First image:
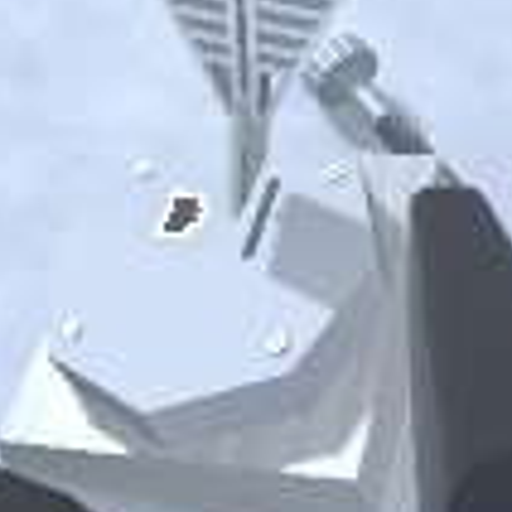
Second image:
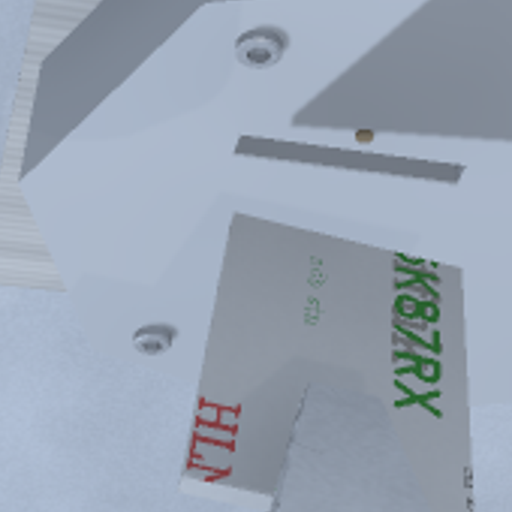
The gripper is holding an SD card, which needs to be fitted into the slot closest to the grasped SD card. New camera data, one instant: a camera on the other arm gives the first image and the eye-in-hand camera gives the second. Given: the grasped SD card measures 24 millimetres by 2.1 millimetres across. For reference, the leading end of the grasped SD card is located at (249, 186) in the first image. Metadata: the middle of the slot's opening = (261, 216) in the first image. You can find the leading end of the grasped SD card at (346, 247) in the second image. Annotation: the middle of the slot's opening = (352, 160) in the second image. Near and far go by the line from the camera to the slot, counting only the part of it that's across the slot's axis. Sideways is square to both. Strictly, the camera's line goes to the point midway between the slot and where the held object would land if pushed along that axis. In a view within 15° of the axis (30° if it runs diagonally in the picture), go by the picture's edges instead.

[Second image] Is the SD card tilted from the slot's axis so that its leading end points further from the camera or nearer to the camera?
Further

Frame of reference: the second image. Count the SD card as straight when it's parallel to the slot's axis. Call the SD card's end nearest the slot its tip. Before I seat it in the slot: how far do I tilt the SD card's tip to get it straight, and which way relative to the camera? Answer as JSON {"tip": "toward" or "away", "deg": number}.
{"tip": "toward", "deg": 18}

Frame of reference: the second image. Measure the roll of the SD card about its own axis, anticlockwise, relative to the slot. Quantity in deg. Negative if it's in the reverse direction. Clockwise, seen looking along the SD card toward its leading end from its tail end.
0

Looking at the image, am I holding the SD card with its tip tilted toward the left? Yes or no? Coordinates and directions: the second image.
No
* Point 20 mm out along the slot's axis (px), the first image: (236, 164)
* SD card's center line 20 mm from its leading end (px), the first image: (250, 125)
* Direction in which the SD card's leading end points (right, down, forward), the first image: [-0.06, 0.79, 0.61]
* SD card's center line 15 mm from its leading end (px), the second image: (338, 357)
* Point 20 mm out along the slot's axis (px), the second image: (359, 334)
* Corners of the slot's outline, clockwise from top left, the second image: (241, 136), (466, 166), (457, 184), (234, 154)
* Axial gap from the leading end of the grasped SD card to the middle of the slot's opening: 10.6 mm
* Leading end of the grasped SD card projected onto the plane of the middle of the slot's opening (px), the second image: (343, 159)
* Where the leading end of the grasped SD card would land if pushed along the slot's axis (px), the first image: (262, 213)
